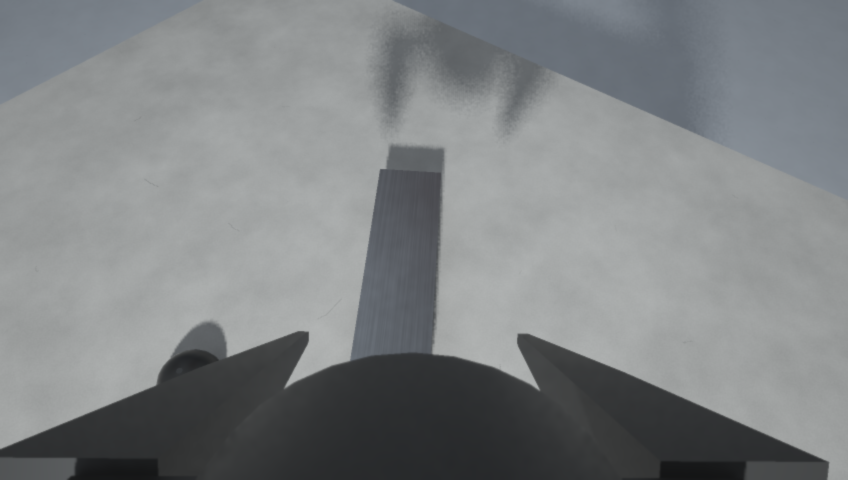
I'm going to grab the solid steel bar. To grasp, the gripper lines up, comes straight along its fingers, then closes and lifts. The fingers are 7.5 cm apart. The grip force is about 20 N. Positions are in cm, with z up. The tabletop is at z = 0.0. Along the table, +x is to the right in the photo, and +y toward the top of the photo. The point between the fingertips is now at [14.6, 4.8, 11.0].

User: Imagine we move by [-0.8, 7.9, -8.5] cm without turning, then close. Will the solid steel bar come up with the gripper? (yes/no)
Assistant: no

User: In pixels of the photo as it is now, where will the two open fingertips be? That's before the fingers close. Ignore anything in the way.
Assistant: [339, 268] and [463, 270]
